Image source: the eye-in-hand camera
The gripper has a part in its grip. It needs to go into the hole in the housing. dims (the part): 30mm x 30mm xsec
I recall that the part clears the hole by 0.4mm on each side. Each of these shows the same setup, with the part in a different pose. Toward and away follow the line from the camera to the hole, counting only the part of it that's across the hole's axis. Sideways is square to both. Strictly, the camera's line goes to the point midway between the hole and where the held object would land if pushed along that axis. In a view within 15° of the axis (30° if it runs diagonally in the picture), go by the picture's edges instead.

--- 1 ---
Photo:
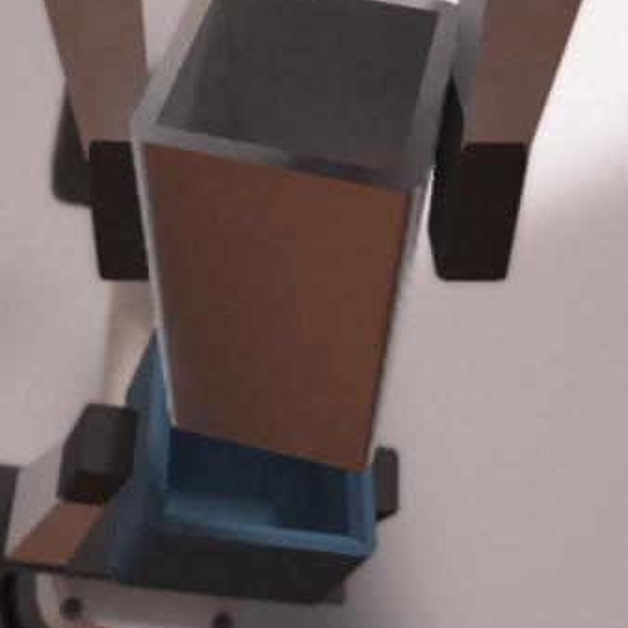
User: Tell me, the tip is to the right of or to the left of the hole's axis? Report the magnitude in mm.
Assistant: 2.6 mm left

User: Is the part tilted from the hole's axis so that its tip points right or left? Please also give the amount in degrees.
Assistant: 16 degrees right

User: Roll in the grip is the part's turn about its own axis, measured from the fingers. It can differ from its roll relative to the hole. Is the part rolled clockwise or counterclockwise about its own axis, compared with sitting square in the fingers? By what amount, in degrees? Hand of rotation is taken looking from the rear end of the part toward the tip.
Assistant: 15 degrees clockwise

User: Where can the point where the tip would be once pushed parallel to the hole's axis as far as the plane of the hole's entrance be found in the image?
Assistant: (246, 429)

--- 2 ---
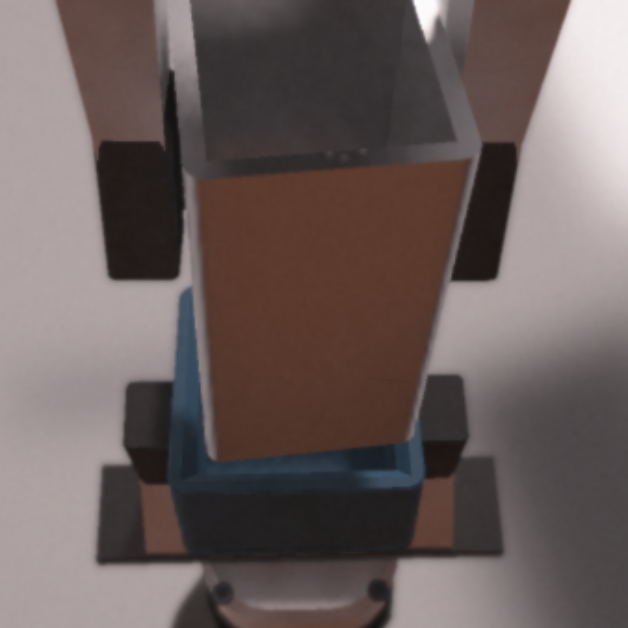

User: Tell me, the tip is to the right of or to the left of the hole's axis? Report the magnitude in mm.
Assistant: 0.9 mm right

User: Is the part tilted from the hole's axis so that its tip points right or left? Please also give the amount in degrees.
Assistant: 2 degrees left

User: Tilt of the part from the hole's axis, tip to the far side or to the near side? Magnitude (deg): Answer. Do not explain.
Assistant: 0 degrees

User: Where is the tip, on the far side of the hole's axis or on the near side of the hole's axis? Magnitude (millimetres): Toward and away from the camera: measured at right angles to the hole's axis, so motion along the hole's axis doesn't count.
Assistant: 4.3 mm to the near side

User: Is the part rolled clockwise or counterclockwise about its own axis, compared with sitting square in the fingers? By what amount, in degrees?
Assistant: 6 degrees counterclockwise

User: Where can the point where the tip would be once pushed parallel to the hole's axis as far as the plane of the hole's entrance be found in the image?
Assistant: (300, 402)

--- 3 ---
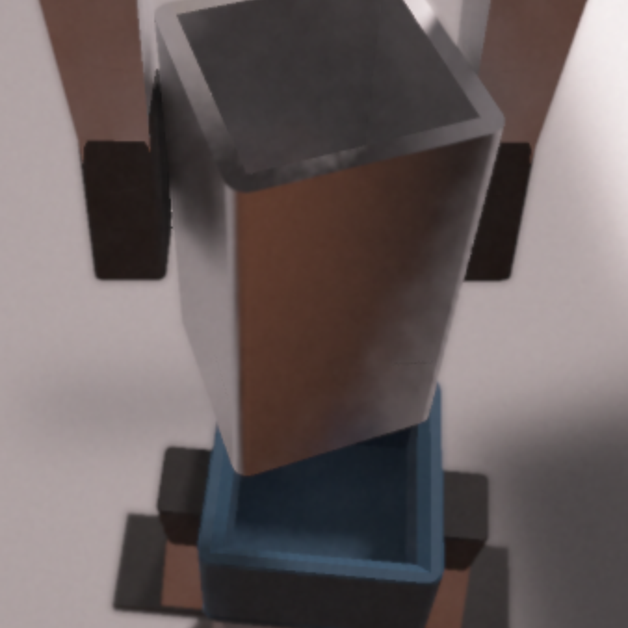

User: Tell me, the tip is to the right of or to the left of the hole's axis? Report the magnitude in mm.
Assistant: 5.2 mm left

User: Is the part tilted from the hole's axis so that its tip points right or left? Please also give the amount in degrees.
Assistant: 0 degrees

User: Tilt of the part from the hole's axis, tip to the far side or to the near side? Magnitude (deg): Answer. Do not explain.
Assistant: 1 degree to the far side

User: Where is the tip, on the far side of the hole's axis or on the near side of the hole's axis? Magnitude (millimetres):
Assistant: 1.6 mm to the far side

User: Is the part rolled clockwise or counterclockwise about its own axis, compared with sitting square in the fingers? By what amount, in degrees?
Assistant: 19 degrees counterclockwise

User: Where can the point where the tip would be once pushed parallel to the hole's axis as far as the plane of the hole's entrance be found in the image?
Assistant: (296, 452)

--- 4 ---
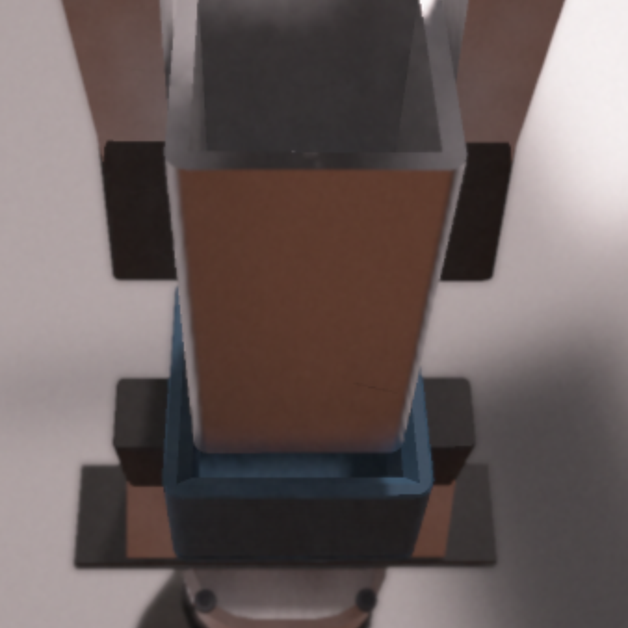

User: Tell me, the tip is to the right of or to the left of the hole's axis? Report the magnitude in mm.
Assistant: 0.0 mm

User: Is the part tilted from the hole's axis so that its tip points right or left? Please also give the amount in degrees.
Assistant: 0 degrees

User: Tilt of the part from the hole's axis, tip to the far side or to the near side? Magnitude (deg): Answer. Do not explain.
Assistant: 0 degrees

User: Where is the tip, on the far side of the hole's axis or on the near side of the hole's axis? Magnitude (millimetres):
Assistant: 0.0 mm

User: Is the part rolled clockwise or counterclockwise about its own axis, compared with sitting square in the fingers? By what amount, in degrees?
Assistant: 0 degrees

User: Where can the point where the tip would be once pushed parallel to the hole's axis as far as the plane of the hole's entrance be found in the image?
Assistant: (296, 378)

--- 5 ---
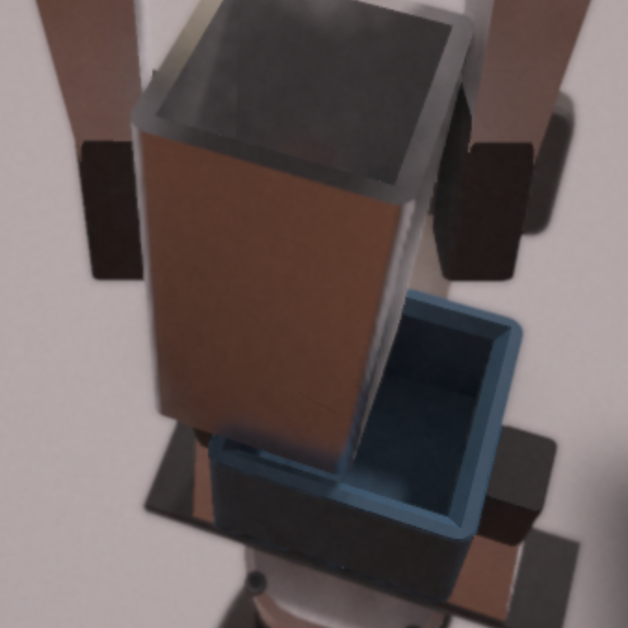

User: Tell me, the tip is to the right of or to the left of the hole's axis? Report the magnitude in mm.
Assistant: 14.0 mm left

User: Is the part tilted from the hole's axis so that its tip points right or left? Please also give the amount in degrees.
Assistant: 2 degrees left

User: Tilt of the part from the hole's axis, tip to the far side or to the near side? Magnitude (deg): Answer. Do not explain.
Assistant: 1 degree to the far side

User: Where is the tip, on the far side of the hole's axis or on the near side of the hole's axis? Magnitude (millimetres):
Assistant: 2.5 mm to the far side

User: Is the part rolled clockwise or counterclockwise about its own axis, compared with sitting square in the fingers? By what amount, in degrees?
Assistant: 19 degrees clockwise

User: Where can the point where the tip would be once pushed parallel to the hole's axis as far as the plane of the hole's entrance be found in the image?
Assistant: (280, 362)

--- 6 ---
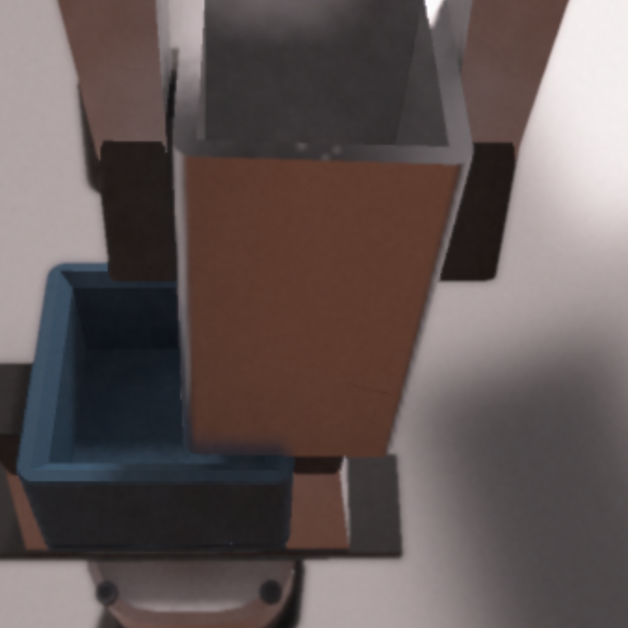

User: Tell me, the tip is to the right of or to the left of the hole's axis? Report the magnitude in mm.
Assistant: 18.7 mm right

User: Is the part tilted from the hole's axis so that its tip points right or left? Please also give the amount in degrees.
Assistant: 2 degrees left

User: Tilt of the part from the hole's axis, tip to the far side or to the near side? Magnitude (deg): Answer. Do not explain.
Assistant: 1 degree to the near side

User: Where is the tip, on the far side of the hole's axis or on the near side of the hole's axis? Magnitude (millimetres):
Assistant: 2.2 mm to the near side

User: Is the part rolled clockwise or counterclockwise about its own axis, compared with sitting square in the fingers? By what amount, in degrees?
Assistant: 0 degrees

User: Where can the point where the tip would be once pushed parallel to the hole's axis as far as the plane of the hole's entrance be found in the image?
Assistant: (287, 369)
